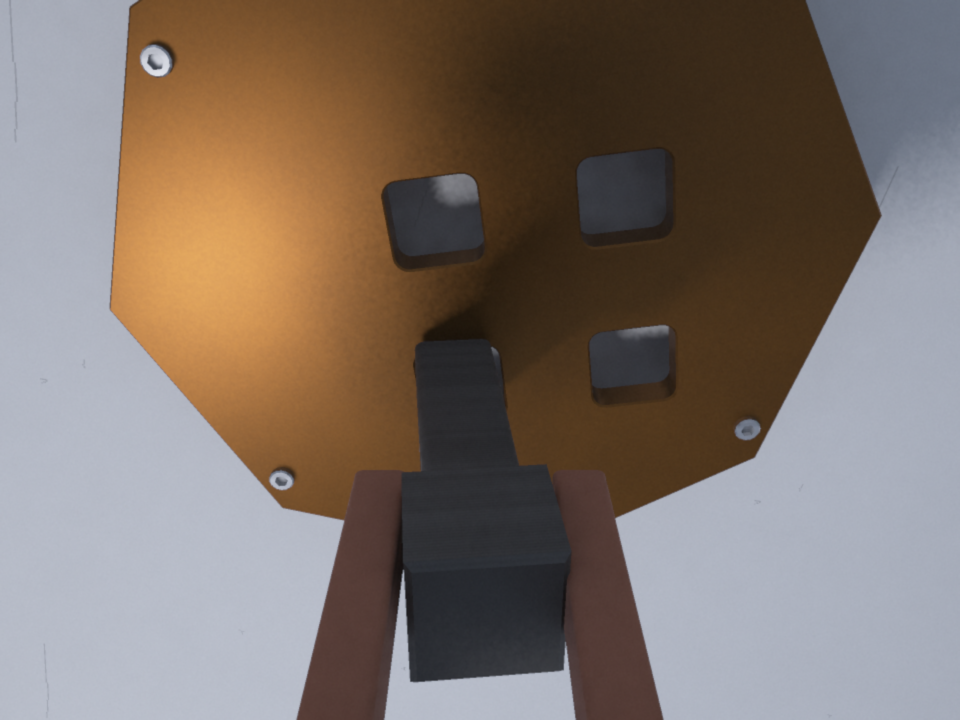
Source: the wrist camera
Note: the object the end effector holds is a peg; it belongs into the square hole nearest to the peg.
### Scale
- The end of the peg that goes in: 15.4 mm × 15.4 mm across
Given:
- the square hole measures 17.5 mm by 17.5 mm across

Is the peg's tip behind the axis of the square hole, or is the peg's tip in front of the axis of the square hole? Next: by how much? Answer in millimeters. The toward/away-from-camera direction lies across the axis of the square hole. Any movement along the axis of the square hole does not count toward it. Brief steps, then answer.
Tip at (453, 374), square hole at (461, 386)
Gap along the axis ≈ 2.5 mm
Pushed straight in, it lands at (453, 368)
Its miss has a component of 18.3 px toward the viewer
Scale that way ≈ 4.16 px/mm
Offset = 18.3 / 4.16 = 4.4 mm
So: 4.4 mm in front

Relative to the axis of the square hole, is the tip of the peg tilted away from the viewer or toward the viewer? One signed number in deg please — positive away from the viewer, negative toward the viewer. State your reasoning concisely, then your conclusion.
If it were straight, the peg would be seen about 30° from end-on
It's seen about 29° from end-on
Its rear end leans 30 - 29 = 1° toward the viewer, so its tip points away from the viewer
So: 1

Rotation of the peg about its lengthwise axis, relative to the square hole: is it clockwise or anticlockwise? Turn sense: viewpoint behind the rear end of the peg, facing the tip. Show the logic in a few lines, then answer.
Across its tip, its midline runs from (415, 375) to (490, 372)
Matched to the square hole, that would run from (416, 379) to (490, 368)
So it's rolled about 7° clockwise
So: Clockwise

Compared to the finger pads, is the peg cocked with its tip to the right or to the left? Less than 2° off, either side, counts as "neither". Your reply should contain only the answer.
Left

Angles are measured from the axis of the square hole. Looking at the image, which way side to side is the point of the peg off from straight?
Left

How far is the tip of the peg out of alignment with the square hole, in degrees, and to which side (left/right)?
5 degrees, left

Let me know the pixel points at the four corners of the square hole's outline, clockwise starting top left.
(412, 355), (497, 345), (507, 417), (426, 426)

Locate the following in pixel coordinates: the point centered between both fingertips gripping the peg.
(479, 496)

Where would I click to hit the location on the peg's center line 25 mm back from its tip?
(462, 441)

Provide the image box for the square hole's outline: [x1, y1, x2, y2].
[412, 345, 507, 426]

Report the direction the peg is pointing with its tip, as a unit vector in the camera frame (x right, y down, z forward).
[-0.10, -0.47, 0.88]

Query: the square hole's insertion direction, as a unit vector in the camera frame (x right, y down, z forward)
[-0.01, -0.48, 0.88]

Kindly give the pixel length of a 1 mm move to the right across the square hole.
4.8

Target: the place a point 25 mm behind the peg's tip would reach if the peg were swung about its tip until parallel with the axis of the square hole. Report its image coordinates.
(450, 443)

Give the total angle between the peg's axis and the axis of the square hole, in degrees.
5
